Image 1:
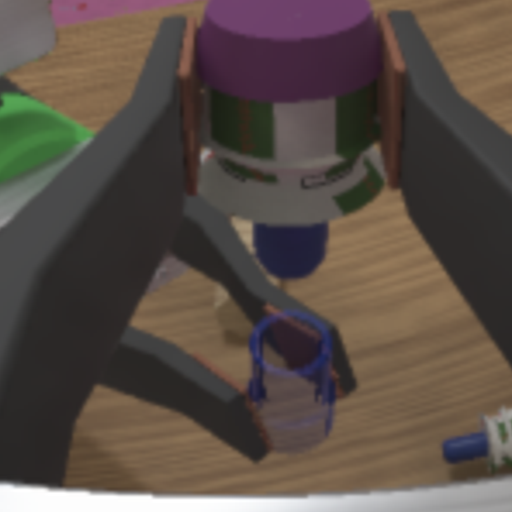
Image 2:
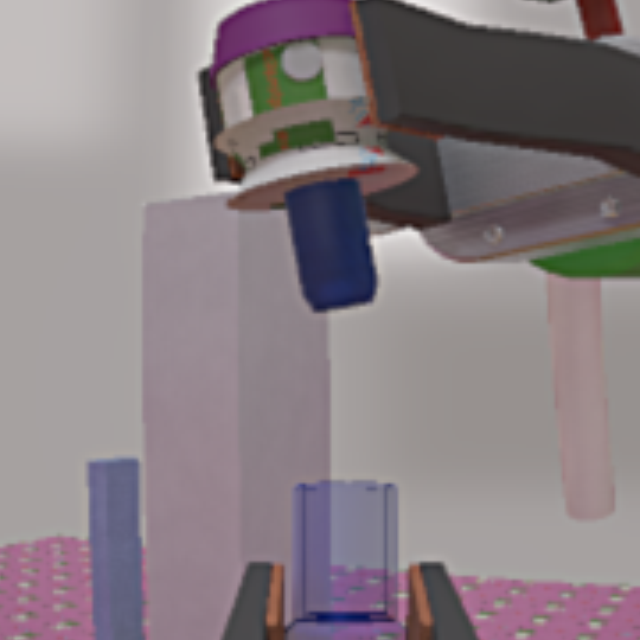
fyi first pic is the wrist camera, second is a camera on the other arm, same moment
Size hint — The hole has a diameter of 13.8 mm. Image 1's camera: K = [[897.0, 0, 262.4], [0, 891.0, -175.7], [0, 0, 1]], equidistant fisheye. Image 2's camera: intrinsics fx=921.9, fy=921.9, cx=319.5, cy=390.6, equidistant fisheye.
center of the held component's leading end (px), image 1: (290, 263)
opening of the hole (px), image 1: (290, 343)
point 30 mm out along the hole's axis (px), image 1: (290, 264)
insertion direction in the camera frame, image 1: [0.02, 0.90, 0.44]
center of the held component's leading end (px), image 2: (344, 308)
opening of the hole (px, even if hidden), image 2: (345, 485)
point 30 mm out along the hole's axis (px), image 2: (344, 309)
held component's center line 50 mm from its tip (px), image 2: (292, 33)
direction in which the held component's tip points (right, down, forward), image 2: [0.18, 0.98, 0.04]
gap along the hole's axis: 30.2 mm
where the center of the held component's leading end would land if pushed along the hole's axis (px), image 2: (344, 485)
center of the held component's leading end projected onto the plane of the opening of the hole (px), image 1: (291, 343)
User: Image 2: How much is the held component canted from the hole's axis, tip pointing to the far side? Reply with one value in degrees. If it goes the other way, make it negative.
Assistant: 13
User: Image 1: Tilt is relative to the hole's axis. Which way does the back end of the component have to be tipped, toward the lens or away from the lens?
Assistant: Toward the lens
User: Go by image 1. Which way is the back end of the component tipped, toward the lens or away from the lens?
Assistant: Away from the lens
